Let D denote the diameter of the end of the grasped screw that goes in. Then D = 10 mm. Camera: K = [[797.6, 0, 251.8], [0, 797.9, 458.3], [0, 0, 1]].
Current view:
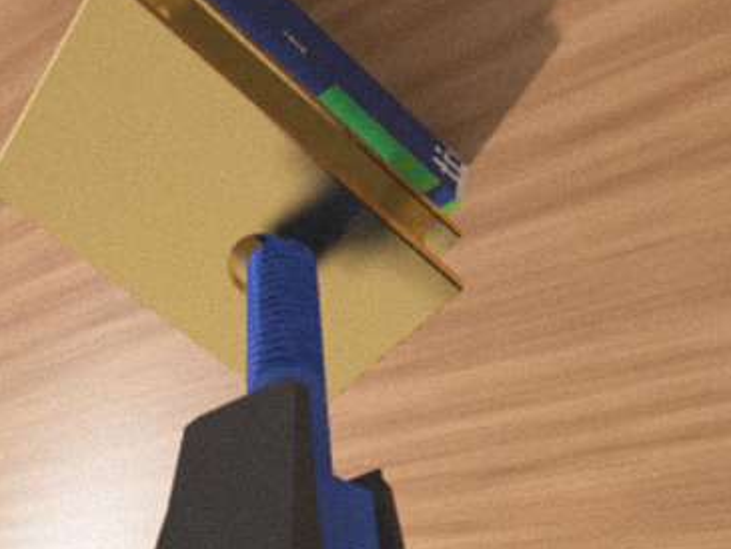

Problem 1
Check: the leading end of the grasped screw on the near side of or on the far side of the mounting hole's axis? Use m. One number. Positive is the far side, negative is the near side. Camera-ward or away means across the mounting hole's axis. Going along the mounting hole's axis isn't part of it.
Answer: -0.002
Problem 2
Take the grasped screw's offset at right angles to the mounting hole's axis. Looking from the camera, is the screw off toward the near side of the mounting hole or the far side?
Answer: Near side
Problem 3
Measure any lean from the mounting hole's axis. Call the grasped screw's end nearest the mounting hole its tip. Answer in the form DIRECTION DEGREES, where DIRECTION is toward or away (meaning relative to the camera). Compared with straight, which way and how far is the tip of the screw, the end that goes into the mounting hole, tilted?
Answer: toward 6.5
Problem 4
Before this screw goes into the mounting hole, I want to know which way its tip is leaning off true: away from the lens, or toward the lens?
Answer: Toward the lens
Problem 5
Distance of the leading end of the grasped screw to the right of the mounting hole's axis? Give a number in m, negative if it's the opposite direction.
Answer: 0.002
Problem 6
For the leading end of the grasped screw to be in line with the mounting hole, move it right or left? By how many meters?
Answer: 0.002 m left
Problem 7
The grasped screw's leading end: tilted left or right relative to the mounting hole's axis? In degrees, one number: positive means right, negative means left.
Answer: -12.4
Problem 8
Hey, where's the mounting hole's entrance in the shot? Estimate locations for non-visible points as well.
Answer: (264, 268)
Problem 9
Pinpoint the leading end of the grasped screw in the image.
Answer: (281, 266)
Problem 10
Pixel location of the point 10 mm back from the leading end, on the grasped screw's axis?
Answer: (283, 314)
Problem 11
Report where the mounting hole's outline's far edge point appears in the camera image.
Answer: (254, 299)
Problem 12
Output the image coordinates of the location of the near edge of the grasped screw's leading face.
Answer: (292, 238)
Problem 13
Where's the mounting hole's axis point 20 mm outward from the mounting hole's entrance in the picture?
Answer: (237, 346)
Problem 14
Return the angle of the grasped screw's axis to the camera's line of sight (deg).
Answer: 38.0
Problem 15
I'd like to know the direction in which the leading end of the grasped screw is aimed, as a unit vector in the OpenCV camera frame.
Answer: [0.00, -0.78, 0.62]
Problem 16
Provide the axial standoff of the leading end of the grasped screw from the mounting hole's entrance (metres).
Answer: 0.002
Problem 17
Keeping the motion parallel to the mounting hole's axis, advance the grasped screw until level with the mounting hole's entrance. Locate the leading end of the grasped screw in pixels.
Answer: (283, 260)
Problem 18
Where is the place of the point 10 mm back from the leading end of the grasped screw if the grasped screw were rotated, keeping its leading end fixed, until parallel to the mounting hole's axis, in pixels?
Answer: (270, 303)
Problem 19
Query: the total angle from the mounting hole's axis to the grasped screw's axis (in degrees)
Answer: 14.0
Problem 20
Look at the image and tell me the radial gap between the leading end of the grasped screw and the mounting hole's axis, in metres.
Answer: 0.003
